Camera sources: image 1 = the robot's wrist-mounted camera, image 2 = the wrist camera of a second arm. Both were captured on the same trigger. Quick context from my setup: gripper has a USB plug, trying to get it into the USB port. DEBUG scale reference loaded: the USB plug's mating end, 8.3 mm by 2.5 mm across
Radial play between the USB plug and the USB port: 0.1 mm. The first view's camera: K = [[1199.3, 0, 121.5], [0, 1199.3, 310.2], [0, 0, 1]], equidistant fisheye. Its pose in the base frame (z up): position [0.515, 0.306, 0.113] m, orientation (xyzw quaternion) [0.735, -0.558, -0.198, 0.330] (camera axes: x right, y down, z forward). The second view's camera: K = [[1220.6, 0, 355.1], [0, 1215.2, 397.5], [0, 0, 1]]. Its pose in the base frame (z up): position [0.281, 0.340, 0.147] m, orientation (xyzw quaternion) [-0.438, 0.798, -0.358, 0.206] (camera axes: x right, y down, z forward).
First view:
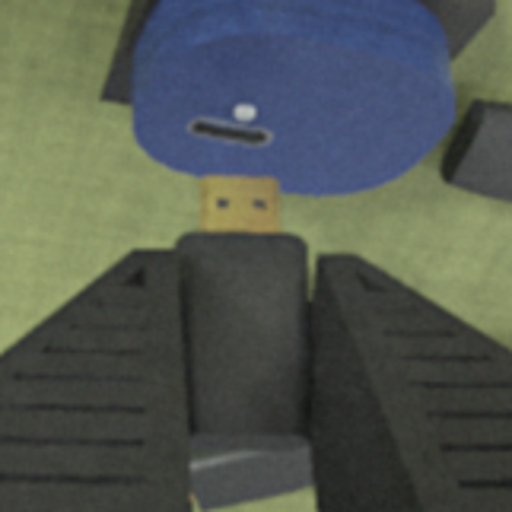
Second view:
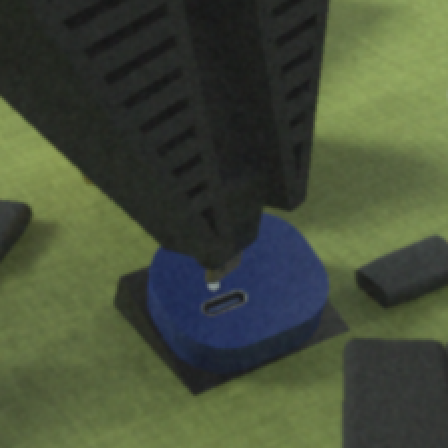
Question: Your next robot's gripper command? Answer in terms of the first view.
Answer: Turn the USB plug 16 degrees clockwise, as seen from its rear end. Move the USB plug 1 mm left and 2 mm to the far side. Then push it straight in.
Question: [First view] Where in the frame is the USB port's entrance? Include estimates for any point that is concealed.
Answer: [230, 132]
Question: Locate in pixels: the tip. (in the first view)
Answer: [239, 181]
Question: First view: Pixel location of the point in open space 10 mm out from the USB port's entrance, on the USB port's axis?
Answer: [232, 214]
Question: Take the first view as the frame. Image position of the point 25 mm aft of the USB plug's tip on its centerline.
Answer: [243, 416]
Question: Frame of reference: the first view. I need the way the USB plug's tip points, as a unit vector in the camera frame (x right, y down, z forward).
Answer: [0.03, -0.91, 0.41]
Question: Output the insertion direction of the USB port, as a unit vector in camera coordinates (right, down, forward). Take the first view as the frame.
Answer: [0.03, -0.91, 0.41]
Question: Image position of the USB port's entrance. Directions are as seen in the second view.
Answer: [224, 302]
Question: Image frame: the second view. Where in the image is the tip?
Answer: [222, 271]
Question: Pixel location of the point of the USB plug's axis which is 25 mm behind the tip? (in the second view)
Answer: [237, 181]
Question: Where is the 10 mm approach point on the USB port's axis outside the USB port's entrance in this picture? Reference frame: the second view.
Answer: [230, 271]
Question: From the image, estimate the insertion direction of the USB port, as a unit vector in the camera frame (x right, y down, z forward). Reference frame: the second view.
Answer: [-0.19, 0.50, 0.84]
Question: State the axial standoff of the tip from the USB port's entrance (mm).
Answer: 7 mm
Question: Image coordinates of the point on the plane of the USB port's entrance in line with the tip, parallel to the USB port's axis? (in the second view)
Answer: [218, 294]
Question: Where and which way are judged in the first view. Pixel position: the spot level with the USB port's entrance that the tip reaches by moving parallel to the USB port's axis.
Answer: [237, 121]
